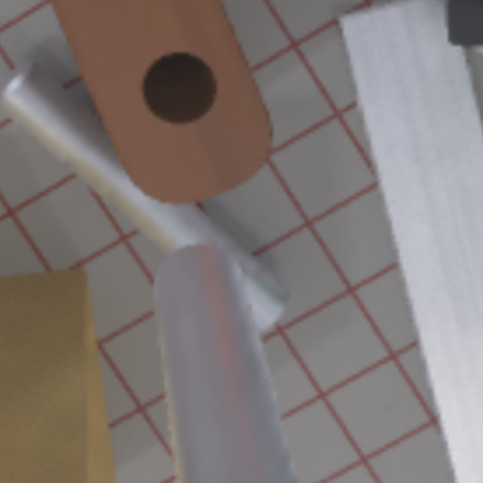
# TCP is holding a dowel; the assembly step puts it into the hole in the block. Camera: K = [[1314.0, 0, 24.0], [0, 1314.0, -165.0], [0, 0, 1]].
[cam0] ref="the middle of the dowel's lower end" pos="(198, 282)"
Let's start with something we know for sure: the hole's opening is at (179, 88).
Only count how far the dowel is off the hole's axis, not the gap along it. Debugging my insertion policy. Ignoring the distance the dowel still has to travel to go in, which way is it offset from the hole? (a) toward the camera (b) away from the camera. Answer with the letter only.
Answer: b
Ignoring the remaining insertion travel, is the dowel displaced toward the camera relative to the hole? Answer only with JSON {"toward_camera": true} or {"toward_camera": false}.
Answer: {"toward_camera": false}
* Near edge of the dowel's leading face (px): (191, 249)
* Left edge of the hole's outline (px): (142, 95)
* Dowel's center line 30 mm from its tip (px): (230, 450)
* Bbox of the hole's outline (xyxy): [142, 52, 216, 124]
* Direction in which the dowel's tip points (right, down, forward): [0.04, -0.15, 0.99]
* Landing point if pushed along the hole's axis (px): (163, 97)
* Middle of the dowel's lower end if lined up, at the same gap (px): (221, 269)
